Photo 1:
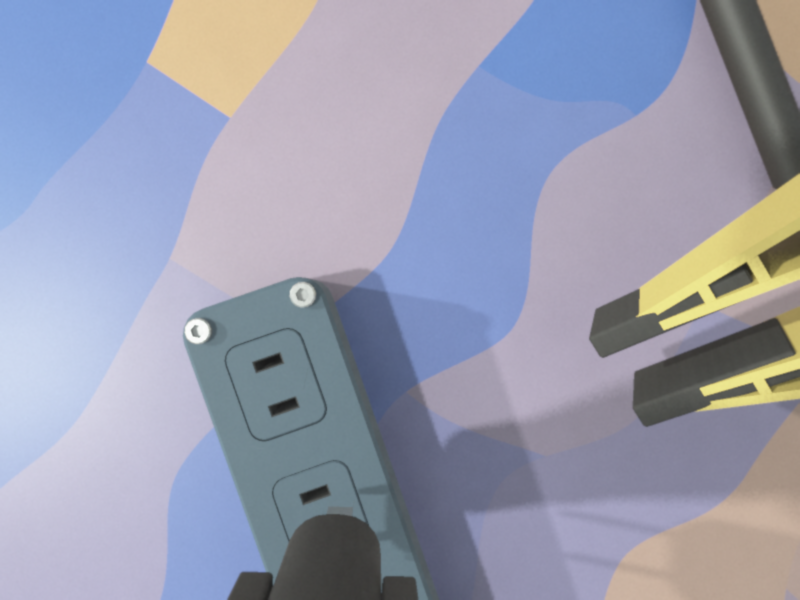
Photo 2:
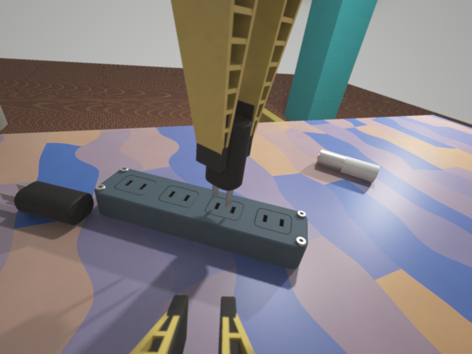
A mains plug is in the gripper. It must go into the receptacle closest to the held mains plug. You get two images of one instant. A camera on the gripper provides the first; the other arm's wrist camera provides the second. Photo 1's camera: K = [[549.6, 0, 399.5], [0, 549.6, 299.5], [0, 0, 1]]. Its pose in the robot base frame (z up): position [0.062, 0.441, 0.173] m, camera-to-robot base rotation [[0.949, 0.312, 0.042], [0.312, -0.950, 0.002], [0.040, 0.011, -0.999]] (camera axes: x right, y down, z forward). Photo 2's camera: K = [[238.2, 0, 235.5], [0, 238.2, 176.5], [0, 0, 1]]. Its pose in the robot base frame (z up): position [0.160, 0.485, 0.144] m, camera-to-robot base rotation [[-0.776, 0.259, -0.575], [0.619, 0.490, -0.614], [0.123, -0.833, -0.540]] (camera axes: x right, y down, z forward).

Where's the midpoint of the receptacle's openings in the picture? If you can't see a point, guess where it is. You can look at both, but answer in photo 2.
(224, 207)

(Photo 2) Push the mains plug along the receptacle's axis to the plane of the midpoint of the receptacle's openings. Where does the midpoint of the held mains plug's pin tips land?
(220, 210)

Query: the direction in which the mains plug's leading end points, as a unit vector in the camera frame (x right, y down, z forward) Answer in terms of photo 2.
[-0.12, 0.83, 0.54]

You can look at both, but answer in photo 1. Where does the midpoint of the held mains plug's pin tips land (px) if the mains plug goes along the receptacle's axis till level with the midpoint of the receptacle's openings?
(341, 518)

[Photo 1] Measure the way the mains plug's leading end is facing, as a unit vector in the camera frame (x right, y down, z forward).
[-0.04, -0.01, 1.00]

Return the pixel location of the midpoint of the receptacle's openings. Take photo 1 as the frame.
(322, 516)

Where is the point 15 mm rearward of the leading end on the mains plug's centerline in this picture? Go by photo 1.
(334, 562)

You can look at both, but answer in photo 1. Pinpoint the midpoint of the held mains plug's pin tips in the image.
(339, 533)

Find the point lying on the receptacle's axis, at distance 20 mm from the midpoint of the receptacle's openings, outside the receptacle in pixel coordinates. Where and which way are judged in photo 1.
(314, 550)

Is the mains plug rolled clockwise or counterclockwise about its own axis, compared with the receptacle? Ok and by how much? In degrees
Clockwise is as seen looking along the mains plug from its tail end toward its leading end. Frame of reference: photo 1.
22 degrees clockwise

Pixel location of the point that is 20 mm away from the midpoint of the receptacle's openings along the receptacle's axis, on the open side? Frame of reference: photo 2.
(227, 187)

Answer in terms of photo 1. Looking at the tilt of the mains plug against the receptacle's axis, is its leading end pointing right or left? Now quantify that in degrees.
0 degrees

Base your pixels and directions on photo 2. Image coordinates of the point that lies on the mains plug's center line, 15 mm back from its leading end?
(223, 184)

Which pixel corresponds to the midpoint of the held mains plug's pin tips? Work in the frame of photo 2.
(221, 201)

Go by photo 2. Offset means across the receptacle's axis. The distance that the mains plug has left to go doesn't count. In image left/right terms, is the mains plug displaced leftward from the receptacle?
Yes

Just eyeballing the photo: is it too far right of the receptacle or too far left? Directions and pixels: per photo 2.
It's too far left.

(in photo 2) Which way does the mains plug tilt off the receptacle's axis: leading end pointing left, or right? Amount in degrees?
0 degrees
